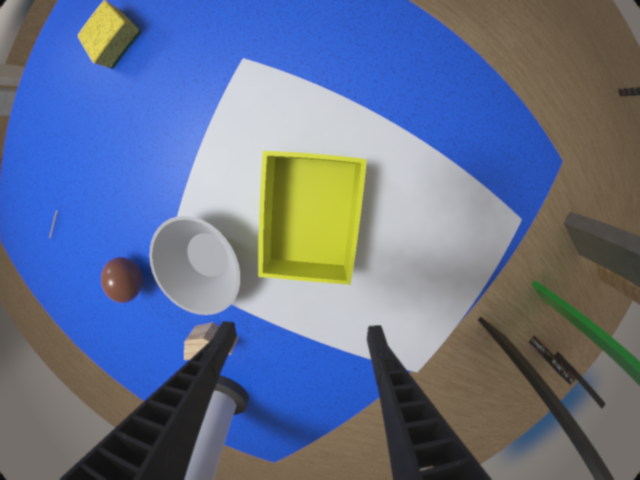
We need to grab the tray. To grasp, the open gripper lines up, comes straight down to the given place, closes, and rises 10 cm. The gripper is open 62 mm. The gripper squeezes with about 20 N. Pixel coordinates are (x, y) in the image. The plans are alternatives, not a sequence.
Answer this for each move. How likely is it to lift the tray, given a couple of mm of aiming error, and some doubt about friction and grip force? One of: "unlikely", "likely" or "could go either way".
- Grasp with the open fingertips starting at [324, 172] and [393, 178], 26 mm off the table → likely
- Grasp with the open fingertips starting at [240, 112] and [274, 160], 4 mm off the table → unlikely
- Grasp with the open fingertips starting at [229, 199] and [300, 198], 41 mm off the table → could go either way
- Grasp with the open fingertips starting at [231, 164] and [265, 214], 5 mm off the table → unlikely
